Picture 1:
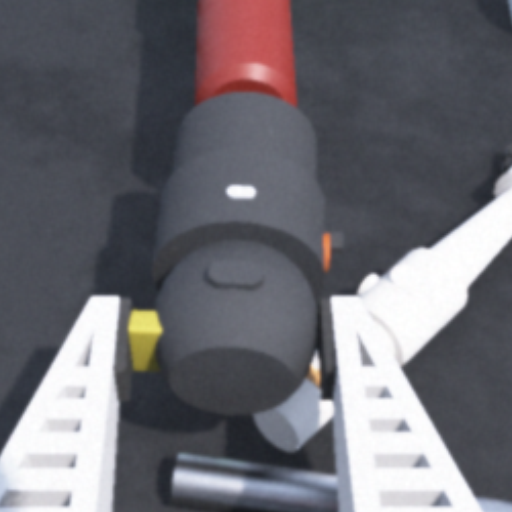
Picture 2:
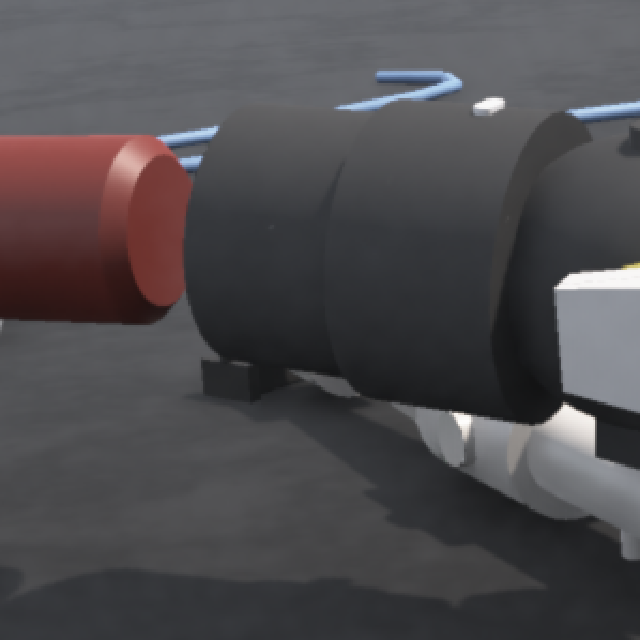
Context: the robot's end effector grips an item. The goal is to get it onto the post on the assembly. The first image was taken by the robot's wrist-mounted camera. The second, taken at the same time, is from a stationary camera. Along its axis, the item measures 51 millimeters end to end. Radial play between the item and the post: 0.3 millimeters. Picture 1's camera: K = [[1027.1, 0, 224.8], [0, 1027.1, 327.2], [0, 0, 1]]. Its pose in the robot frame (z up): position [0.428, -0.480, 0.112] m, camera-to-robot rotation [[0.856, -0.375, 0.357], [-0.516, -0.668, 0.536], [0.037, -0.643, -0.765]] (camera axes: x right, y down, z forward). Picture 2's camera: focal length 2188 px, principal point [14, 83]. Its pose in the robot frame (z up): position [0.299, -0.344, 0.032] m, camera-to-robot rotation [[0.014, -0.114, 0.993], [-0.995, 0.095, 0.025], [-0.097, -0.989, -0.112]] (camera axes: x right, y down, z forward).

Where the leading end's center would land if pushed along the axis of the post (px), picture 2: [164, 229]
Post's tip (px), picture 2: [164, 230]
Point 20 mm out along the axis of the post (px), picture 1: [247, 184]
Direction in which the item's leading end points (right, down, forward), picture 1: [0.06, -0.82, 0.58]

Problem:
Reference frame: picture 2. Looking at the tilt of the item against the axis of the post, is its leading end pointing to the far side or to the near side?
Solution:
Far side

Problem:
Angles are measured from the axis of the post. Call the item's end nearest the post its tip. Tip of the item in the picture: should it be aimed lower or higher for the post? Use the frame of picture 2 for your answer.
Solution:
lower

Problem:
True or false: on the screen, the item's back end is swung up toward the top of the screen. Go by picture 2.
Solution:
False
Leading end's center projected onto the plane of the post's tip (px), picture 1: [246, 112]
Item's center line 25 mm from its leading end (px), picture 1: [240, 250]
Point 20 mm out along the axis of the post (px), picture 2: [349, 233]

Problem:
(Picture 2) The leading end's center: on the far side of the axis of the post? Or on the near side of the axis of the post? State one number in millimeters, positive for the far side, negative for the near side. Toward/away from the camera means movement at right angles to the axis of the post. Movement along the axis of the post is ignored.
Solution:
0.0
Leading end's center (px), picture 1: [246, 143]
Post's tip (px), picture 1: [246, 112]
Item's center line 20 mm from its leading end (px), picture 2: [437, 254]
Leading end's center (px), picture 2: [247, 230]

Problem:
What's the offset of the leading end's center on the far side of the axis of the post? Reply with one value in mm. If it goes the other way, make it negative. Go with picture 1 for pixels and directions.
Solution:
-0.1
